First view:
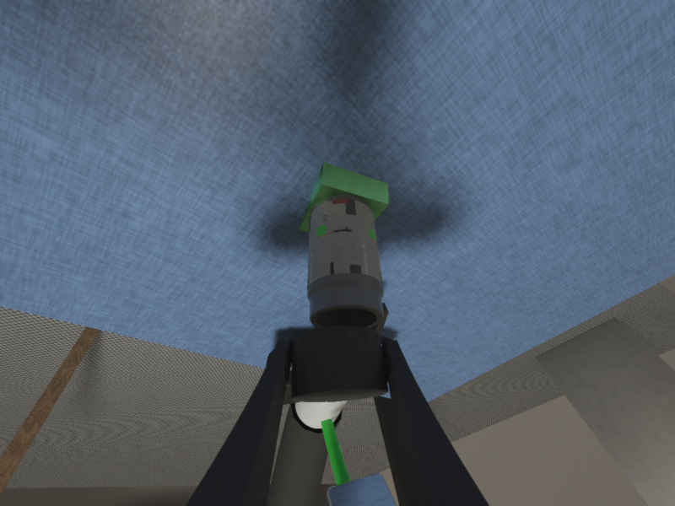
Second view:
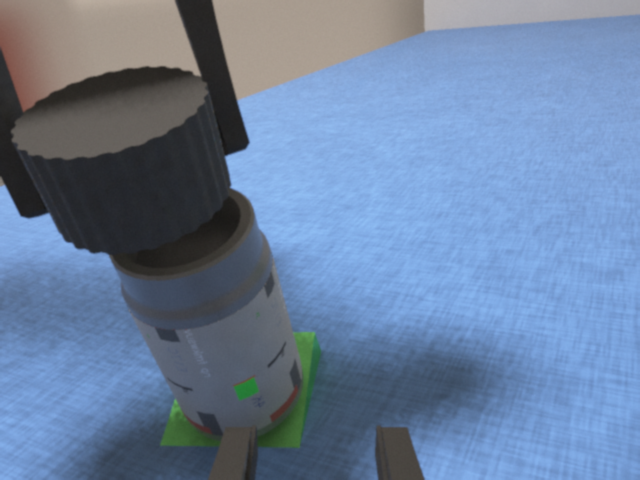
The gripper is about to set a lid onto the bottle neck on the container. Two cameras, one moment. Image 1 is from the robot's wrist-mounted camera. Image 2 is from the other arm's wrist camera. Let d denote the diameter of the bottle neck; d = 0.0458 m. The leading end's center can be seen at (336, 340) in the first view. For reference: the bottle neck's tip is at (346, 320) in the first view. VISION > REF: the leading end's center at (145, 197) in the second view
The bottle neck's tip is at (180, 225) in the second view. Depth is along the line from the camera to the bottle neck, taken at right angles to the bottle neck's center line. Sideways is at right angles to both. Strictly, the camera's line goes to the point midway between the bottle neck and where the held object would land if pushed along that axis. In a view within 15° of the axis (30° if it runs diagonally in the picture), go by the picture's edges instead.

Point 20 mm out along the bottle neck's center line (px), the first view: (348, 354)
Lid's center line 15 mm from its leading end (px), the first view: (338, 367)
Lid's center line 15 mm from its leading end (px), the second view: (129, 153)
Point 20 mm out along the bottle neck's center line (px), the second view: (160, 172)
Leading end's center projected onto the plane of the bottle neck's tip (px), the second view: (158, 229)
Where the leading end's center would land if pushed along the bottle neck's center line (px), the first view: (335, 319)

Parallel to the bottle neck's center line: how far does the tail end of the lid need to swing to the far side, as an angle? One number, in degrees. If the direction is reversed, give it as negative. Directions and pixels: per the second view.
0

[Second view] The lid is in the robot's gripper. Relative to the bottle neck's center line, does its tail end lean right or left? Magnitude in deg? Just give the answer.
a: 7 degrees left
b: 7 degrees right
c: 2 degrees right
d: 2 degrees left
c

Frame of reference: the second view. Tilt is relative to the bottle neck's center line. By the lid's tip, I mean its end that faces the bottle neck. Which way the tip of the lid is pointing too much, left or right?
It points too much to the left.

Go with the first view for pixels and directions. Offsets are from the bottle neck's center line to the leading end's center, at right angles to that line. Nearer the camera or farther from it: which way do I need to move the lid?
Farther from it.

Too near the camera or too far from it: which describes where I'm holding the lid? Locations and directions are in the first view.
Too near the camera.

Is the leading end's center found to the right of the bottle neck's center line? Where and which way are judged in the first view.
No

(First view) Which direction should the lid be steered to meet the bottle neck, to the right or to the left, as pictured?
It should be steered to the right.

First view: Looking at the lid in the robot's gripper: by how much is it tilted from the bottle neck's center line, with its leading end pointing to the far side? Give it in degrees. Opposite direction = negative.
0

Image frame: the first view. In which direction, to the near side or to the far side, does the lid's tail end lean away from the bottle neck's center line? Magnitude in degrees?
0 degrees
